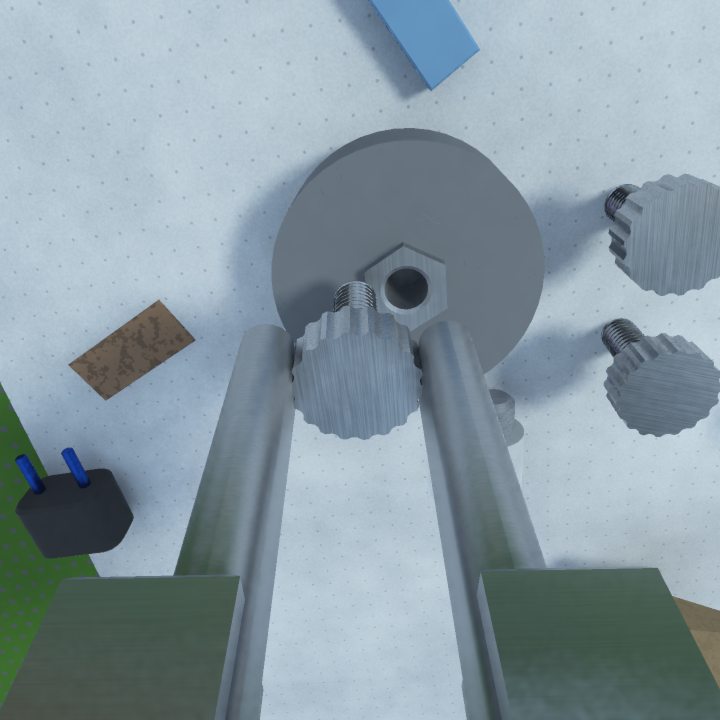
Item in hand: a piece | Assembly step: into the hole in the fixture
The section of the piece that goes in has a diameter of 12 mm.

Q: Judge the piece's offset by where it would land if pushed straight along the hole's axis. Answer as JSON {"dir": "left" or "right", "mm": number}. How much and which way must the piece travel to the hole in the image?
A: {"dir": "right", "mm": 14}
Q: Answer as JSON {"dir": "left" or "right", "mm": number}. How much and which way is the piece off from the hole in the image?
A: {"dir": "left", "mm": 14}
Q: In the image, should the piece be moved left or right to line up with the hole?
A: Right
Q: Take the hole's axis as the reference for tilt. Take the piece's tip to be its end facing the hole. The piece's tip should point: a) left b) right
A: b
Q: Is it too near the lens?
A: Yes
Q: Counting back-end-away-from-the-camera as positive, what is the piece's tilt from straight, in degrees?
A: 6 degrees
